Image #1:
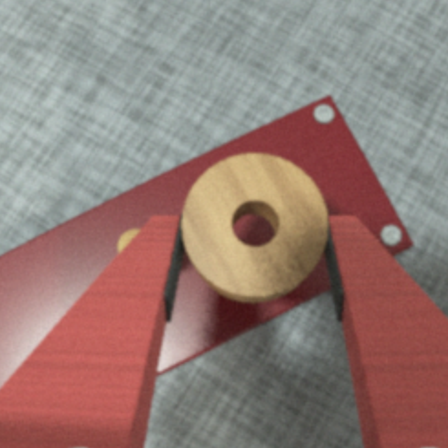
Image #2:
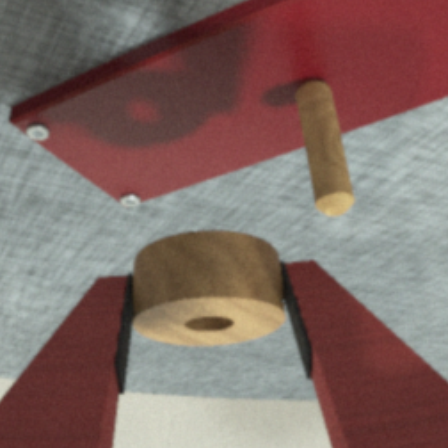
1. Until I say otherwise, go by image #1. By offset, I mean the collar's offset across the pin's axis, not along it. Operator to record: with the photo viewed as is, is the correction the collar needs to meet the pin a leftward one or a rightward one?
Leftward

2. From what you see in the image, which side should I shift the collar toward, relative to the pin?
The left
